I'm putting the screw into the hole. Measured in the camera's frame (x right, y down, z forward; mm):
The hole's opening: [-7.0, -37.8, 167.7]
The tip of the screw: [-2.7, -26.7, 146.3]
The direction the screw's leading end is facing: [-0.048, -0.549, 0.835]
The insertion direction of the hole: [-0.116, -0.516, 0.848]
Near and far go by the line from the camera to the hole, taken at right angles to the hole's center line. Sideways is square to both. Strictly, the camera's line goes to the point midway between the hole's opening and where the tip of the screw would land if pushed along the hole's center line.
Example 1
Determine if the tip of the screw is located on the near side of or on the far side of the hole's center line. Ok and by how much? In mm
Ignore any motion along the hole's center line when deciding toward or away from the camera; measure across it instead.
1.2 mm to the near side

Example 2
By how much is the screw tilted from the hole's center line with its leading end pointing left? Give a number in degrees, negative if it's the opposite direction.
-4

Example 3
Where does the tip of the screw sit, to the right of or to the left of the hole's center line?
right

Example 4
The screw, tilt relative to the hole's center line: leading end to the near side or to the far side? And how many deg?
1° to the near side
